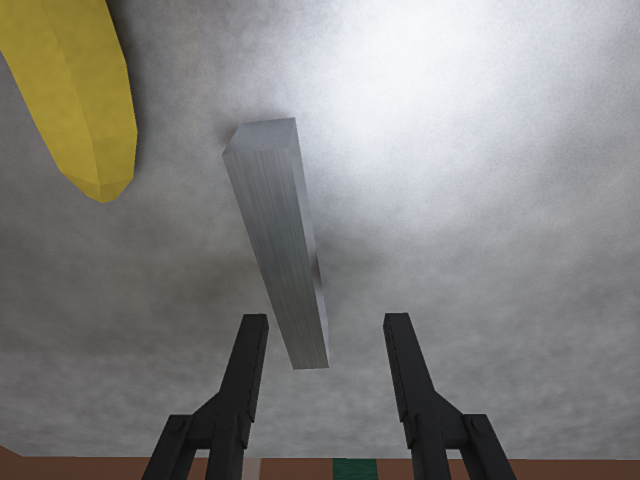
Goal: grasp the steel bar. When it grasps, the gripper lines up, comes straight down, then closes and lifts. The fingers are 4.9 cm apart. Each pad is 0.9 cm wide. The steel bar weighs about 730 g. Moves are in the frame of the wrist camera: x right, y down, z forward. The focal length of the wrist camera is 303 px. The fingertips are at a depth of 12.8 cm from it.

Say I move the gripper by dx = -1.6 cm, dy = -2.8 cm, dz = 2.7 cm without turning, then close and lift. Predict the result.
It's held firmly, and lifts cleanly.

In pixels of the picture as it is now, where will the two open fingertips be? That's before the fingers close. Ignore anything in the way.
(246, 252) and (342, 251)
